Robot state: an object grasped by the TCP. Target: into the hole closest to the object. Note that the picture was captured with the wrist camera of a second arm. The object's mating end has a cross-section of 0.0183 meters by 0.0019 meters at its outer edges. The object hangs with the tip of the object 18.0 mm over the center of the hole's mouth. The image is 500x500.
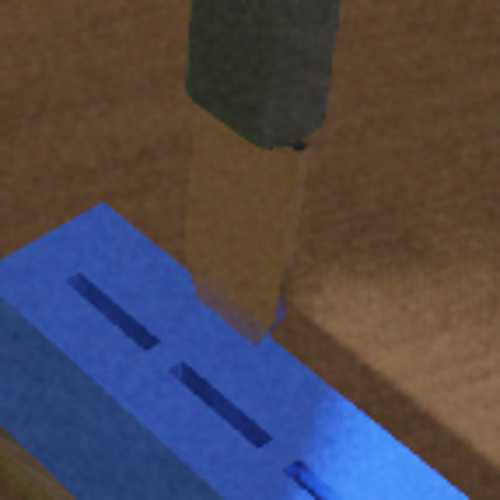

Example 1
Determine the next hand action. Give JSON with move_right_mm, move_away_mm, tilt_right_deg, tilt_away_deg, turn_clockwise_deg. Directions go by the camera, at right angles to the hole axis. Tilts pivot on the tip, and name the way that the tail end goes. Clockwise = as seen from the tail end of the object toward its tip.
{"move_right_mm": 0.0, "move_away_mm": 0.0, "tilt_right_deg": 0, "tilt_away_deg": 0, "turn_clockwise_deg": 0}
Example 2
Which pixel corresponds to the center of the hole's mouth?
[219, 403]
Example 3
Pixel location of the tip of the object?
[228, 321]
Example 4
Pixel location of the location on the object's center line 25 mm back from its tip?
[243, 192]
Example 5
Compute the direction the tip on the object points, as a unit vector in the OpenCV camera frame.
[0.02, 0.74, 0.67]
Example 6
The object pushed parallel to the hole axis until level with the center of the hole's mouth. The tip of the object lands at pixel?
[219, 403]
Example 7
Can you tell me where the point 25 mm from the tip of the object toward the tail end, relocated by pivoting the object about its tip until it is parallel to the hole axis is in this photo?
[243, 192]
